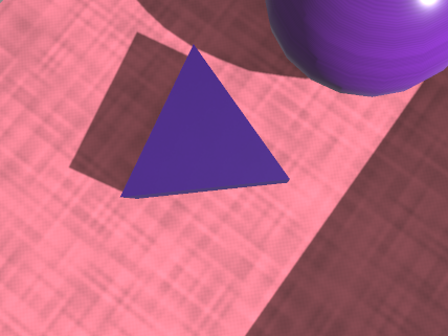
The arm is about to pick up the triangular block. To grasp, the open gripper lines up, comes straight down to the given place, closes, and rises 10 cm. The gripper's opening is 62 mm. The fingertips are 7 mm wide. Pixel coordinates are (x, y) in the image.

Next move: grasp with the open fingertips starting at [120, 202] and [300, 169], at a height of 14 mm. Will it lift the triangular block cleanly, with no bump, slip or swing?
Yes
